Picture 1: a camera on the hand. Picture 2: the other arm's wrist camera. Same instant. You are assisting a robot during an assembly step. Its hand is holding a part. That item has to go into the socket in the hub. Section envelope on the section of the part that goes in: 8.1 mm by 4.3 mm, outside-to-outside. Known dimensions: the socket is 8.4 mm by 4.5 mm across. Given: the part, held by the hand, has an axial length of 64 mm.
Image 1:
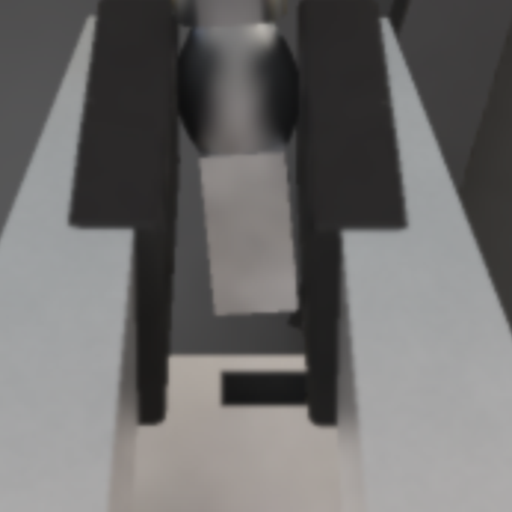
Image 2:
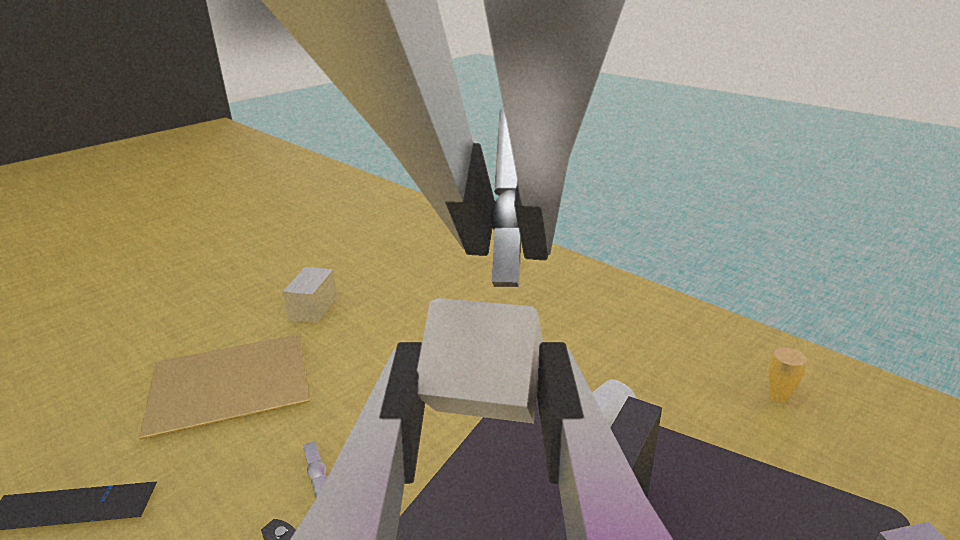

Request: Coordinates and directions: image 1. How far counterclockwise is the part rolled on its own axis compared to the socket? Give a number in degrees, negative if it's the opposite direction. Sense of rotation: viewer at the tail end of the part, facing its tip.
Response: 0.0
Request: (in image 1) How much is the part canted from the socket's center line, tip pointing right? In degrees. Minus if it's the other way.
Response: 4.5
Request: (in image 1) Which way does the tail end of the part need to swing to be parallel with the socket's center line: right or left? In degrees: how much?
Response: 4.5° right
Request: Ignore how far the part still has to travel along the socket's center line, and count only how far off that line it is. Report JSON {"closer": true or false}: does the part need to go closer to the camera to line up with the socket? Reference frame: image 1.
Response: {"closer": false}
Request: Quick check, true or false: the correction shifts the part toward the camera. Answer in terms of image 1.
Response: False
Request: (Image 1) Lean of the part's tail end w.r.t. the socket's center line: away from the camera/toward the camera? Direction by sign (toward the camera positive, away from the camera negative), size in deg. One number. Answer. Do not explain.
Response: 0.0
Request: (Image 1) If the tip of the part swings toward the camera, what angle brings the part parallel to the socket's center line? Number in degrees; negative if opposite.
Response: 0.0
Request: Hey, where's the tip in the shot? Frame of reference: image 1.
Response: (256, 299)
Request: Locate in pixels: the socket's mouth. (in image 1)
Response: (264, 388)
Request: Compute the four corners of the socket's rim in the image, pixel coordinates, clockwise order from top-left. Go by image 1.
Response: (223, 372), (304, 373), (306, 404), (223, 403)
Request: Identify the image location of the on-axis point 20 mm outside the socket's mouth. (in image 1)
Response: (265, 223)
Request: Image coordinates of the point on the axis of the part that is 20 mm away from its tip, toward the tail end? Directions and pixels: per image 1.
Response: (240, 126)
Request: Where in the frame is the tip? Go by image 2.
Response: (505, 284)
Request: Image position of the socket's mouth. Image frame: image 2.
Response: (503, 324)
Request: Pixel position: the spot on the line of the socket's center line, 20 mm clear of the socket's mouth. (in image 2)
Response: (512, 263)
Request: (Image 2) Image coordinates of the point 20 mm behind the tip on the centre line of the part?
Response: (508, 226)
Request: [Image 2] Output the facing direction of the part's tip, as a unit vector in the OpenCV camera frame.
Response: [-0.06, 0.92, -0.38]
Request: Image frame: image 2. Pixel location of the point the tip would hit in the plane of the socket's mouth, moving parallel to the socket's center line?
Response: (500, 322)
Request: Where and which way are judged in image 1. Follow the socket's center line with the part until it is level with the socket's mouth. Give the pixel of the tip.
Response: (255, 399)
